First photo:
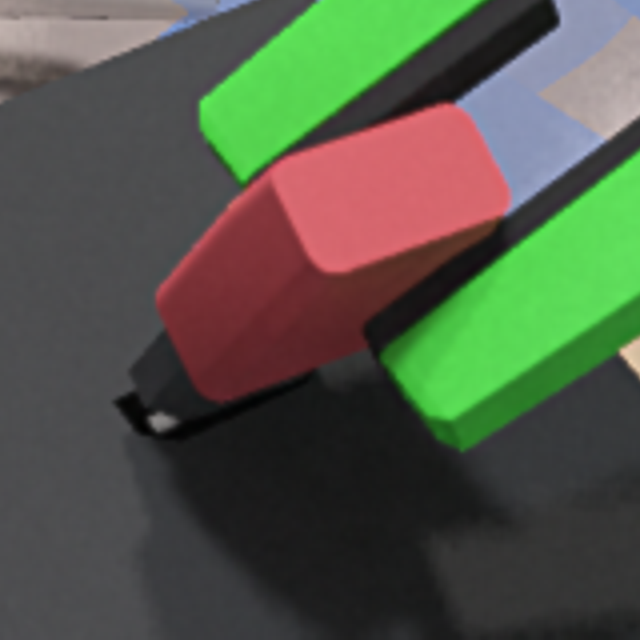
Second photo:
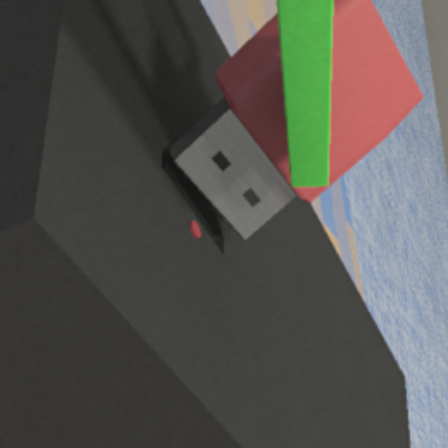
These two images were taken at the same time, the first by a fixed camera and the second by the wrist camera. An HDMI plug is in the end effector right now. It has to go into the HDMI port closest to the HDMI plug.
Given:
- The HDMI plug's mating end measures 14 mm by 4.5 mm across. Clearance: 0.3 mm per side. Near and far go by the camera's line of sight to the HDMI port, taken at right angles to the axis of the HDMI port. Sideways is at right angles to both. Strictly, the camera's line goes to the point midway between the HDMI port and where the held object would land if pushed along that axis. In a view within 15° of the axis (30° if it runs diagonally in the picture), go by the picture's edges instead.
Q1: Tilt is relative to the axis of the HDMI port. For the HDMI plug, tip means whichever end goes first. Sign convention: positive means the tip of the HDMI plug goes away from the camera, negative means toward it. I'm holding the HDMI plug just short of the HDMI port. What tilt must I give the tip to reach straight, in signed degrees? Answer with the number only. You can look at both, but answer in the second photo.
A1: 12.3

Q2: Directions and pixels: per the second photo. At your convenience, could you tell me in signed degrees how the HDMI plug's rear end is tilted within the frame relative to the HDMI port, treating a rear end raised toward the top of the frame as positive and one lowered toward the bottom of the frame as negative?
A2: +18.1°
